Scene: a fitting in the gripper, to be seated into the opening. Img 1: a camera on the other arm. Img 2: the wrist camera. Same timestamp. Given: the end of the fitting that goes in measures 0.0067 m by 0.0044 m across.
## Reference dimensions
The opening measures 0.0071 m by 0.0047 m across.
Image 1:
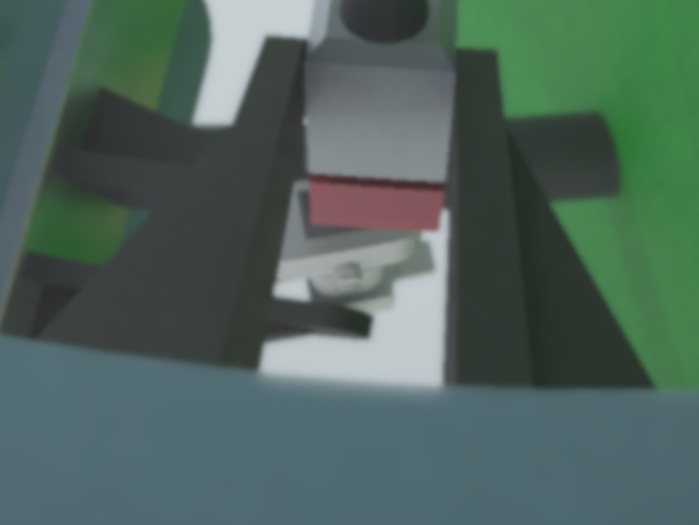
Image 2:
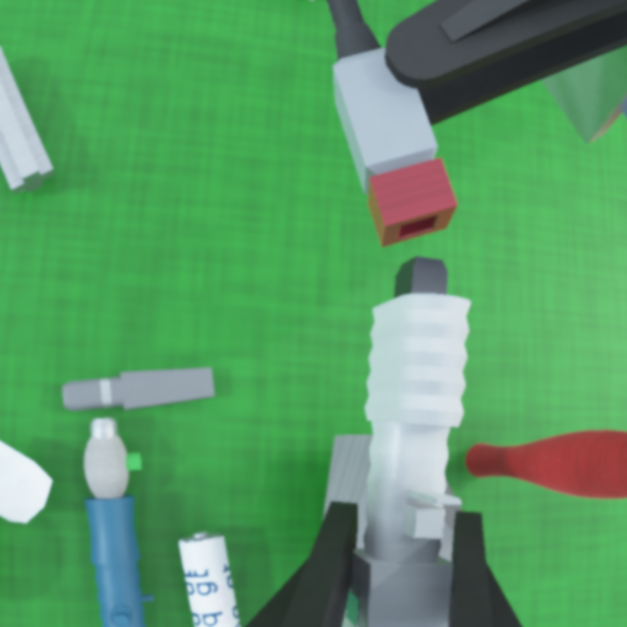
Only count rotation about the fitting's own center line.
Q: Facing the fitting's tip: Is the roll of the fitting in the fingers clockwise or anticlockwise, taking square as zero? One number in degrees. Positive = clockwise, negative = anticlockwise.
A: -22
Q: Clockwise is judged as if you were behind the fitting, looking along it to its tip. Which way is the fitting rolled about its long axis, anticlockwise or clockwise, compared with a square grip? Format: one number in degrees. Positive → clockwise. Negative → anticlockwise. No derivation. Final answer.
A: 22
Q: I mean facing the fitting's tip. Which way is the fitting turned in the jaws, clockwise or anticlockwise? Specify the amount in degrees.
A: anticlockwise, 22 degrees
